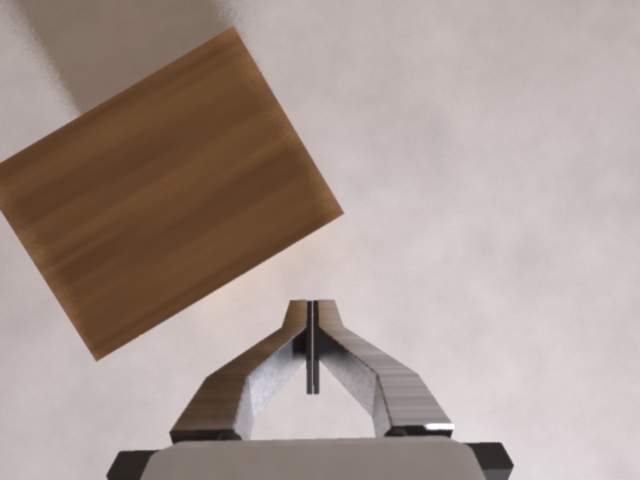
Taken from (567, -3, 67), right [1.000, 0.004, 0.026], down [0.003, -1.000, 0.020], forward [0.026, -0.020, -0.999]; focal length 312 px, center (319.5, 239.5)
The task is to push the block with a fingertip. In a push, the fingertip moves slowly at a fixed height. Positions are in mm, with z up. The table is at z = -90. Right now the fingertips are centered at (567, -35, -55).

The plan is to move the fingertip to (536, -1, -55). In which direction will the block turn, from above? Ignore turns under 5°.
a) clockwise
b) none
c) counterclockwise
b

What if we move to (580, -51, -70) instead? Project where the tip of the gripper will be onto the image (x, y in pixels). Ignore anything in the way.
(341, 343)

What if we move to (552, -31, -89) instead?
(282, 290)

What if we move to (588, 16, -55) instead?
(365, 185)
